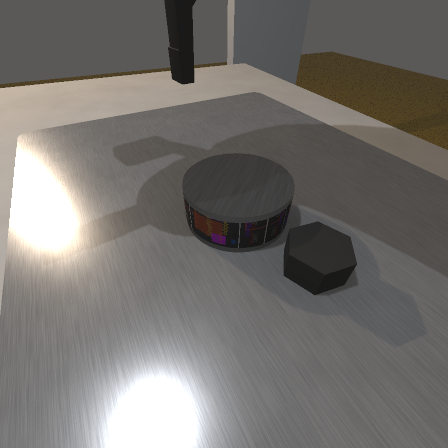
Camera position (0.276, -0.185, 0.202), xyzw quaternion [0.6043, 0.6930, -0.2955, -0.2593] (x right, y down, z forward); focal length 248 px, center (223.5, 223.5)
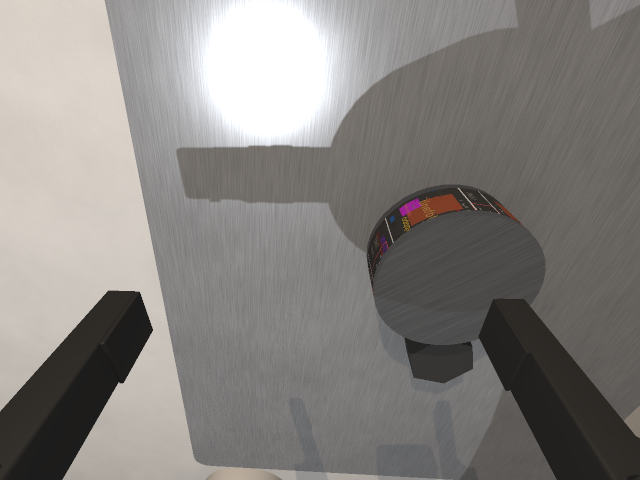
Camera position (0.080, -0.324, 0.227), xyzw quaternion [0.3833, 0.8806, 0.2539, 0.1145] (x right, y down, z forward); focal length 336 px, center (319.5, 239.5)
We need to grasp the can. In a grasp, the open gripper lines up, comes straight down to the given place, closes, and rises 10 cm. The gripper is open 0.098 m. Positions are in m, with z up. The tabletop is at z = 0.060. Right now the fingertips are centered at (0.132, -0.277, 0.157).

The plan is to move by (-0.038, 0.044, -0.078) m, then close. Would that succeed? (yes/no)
no
